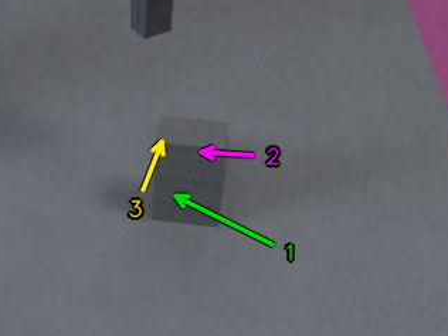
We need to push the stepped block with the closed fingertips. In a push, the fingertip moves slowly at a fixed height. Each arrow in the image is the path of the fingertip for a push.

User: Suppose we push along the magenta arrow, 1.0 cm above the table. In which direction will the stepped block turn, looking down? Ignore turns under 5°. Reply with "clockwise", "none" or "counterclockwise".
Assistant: counterclockwise
